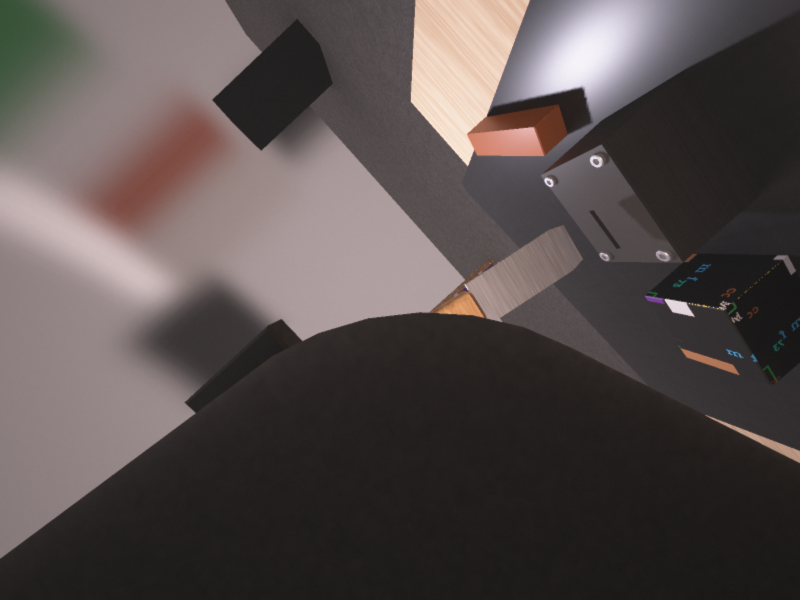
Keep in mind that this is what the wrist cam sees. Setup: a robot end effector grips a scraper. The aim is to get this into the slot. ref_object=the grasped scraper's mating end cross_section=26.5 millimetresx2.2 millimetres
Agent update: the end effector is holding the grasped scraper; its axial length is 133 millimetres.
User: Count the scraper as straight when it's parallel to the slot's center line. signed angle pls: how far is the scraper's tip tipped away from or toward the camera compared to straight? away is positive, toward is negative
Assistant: +3°
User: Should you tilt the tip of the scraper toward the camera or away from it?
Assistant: toward
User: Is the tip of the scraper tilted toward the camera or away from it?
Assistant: away
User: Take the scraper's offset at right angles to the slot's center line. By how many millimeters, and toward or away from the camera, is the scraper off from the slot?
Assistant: 2.5 mm toward the camera.
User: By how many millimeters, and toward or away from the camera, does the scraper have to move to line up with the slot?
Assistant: 2.5 mm away from the camera.
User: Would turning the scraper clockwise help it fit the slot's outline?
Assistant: Yes.
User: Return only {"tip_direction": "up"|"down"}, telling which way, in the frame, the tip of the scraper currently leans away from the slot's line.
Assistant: {"tip_direction": "down"}
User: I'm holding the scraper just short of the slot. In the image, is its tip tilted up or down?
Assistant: Down
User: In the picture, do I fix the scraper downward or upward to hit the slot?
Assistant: Fix it downward in the picture.
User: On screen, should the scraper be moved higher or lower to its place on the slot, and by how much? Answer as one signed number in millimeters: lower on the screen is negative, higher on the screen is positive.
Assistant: -6.7 mm
